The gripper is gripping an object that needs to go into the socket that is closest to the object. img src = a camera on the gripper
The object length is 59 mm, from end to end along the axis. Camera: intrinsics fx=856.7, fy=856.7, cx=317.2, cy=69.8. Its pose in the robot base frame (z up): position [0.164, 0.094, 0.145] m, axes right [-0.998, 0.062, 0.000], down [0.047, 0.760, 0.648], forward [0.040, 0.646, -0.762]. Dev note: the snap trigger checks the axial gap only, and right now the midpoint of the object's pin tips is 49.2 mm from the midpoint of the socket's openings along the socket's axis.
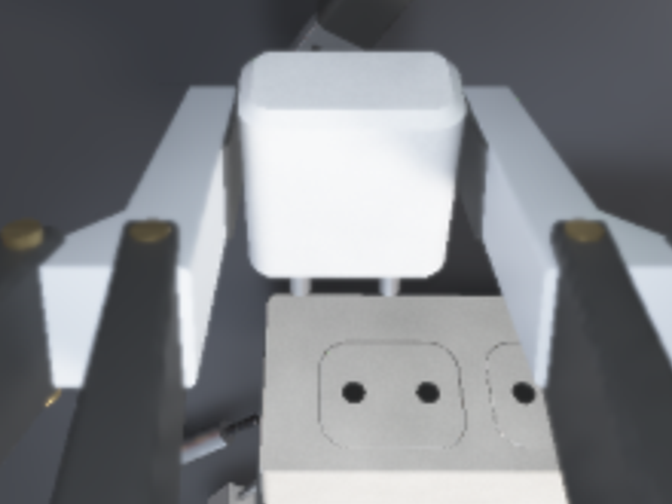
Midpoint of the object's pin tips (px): [344, 289]
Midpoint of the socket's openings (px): [390, 392]
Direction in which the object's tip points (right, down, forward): [0.00, 0.78, 0.63]
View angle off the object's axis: 36°
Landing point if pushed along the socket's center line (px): [339, 405]
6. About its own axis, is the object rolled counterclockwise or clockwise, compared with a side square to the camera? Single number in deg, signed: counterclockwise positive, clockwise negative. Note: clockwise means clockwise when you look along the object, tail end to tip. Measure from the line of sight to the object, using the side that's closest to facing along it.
3
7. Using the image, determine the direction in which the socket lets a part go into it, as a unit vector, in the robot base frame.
[0.07, 1.00, 0.00]
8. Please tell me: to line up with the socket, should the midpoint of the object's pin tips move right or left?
Right
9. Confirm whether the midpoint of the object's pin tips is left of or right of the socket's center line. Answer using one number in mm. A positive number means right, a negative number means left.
-13
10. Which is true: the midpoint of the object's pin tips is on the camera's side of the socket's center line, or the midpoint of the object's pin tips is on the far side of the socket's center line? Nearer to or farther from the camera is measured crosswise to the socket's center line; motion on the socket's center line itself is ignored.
Camera's side
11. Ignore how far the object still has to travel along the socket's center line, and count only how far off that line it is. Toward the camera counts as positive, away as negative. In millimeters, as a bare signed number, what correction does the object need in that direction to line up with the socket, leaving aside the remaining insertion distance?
-5
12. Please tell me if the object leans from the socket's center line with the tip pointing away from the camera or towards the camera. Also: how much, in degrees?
Towards, 1°
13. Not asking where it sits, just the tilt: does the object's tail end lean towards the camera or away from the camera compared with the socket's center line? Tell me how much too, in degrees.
Away, 1°
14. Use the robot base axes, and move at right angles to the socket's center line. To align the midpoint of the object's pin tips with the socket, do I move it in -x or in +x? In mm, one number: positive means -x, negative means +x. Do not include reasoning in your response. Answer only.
13
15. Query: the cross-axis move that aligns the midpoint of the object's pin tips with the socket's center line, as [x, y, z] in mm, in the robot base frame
[-13.3, 0.9, -3.6]
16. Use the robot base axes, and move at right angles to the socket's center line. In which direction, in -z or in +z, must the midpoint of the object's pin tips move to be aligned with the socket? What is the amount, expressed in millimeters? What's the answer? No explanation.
-z, 4 mm
